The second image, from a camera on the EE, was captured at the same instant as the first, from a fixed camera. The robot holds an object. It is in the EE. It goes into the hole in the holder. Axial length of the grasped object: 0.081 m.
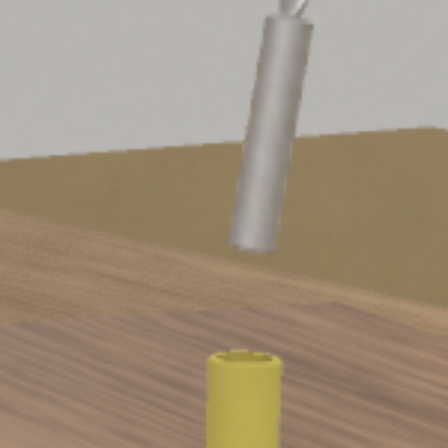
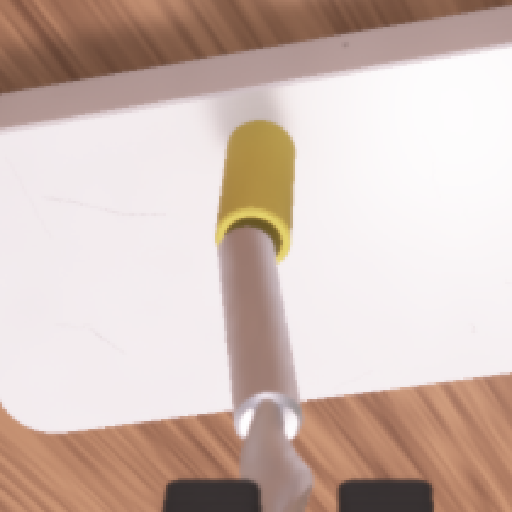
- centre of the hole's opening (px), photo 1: [245, 357]
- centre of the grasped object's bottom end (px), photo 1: [250, 250]
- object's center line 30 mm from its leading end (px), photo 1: [283, 56]
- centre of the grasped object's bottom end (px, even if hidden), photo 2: [245, 249]
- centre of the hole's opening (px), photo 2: [252, 241]
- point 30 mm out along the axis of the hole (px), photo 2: [239, 381]
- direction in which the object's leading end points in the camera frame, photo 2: [-0.13, -0.64, 0.76]
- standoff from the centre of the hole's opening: 14.9 mm
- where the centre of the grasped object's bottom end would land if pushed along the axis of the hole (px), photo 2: [251, 186]
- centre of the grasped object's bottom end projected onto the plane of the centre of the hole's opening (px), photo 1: [247, 346]
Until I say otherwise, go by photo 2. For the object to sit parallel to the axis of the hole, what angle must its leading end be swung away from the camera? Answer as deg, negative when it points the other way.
-6
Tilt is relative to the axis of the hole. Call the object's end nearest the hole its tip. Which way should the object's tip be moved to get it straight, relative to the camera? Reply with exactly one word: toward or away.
toward
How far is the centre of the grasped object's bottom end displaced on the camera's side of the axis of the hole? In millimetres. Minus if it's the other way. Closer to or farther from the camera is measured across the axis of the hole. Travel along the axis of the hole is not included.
9.2
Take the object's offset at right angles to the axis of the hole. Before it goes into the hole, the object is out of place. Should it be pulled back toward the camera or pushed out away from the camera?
Pushed out
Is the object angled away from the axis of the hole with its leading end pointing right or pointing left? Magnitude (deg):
left, 7°
